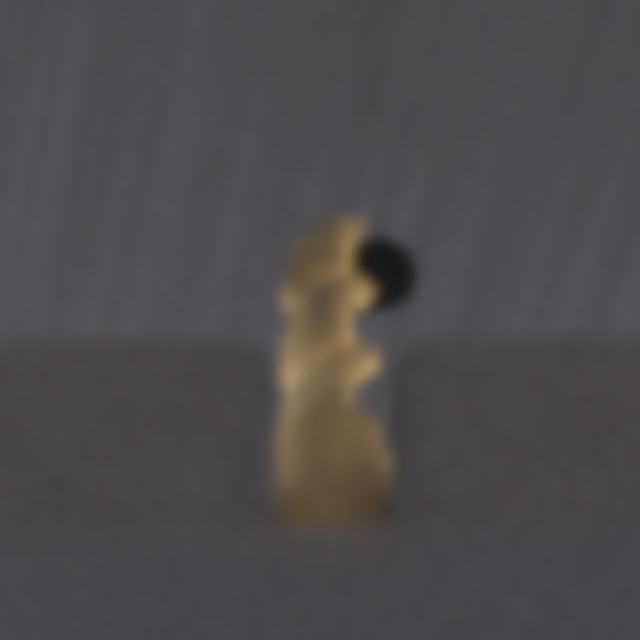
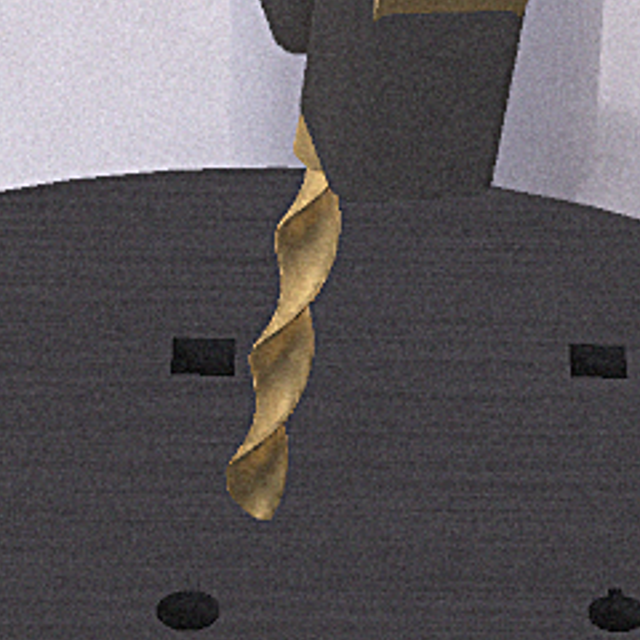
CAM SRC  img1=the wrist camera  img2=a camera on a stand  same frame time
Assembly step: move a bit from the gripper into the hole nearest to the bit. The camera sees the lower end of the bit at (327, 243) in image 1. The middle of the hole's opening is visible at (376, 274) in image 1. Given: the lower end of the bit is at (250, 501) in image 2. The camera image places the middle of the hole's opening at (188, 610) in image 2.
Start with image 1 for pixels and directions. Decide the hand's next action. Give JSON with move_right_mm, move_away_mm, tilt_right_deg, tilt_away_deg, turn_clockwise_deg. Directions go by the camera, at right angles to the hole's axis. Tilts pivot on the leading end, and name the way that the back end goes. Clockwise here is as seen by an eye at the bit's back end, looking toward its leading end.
{"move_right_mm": 2.9, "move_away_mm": 4.4, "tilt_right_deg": -4, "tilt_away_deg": 9, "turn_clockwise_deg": 0}
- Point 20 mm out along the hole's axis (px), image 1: (341, 444)
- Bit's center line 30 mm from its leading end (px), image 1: (331, 441)
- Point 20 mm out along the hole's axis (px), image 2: (185, 381)
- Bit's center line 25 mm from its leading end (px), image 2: (309, 226)
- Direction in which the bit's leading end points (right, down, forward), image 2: [-0.21, 0.76, 0.61]
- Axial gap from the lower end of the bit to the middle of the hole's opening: 7 mm
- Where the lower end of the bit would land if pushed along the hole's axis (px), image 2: (250, 583)
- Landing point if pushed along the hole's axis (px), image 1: (341, 188)
